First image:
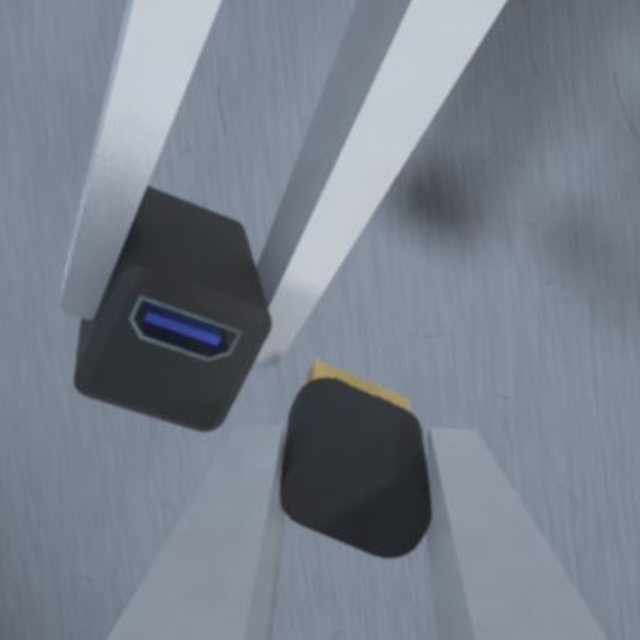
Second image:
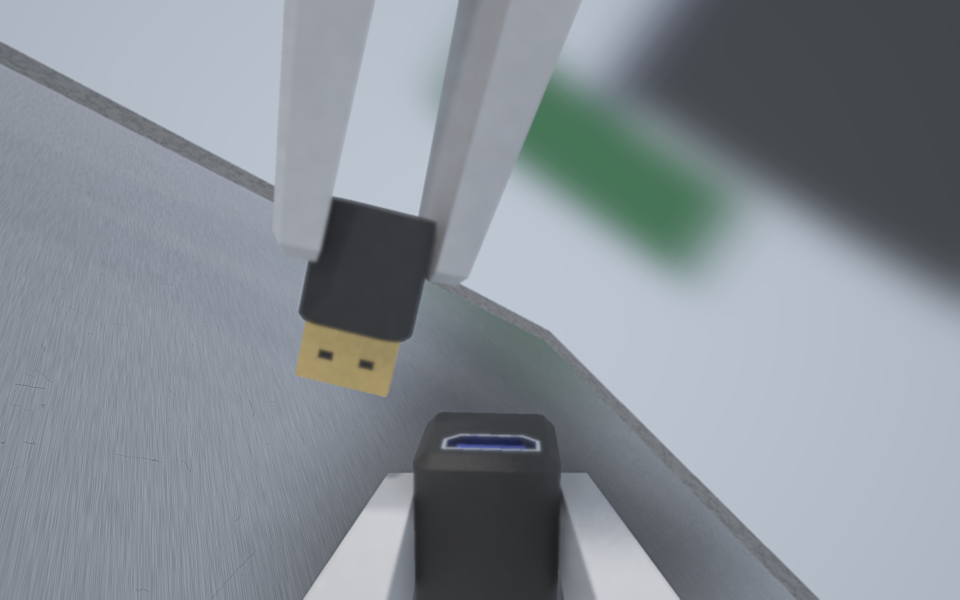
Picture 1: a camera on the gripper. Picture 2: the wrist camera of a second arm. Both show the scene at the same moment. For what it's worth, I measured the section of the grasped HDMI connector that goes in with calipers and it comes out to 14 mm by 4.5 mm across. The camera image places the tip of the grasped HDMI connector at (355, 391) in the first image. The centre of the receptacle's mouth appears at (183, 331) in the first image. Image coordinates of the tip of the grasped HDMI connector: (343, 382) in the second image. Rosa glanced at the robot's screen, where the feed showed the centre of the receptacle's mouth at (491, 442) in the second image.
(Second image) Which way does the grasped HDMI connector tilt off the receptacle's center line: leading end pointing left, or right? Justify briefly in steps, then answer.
Leading end at (343, 382)
20 mm back along its center line: (371, 255)
If it were straight, that would be at (339, 251)
The difference has a component of 31.9 px right
At about 6.89 px/mm, that's 31.9 / 6.89 = 4.6 mm
Its rear end leans asin(4.6 / 20) = 13° that way, so its leading end points left
So: left

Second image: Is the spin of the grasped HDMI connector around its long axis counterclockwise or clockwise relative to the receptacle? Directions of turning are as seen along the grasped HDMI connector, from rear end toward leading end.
counterclockwise

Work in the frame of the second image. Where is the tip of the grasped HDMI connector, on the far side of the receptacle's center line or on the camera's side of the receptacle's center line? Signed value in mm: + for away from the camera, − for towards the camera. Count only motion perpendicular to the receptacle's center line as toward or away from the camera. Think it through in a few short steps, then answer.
The second image: leading end at (343, 382), receptacle at (491, 442)
The first image: leading end at (355, 391), receptacle at (183, 331)
Let g be the gap along the axis, d the offset away from the second image's camera, and s the offset to the right in the second image
s ≈ -22.9 mm
In the second image it looks 8.7 mm out along the axis: 0.92 g + 0.39 d + 0.05 s = 8.7
In the first image it looks 10.8 mm out along the axis: 0.47 g + 0.83 d - 0.3 s = 10.8
Solving: g = 11.4 mm, d = -1.7 mm
So: -1.7

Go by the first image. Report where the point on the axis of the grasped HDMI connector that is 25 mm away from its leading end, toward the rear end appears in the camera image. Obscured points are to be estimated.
(355, 495)

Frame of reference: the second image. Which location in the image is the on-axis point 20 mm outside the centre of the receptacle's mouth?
(492, 321)

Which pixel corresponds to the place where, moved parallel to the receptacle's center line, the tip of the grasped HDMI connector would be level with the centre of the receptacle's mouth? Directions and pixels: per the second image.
(346, 452)

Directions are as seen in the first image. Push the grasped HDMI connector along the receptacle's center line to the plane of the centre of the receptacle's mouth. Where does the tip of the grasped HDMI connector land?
(338, 350)

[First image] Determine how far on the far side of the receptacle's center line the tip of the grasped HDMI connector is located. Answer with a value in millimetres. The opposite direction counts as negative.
9.8

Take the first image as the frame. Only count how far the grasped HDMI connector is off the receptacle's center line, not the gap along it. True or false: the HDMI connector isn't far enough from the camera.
False
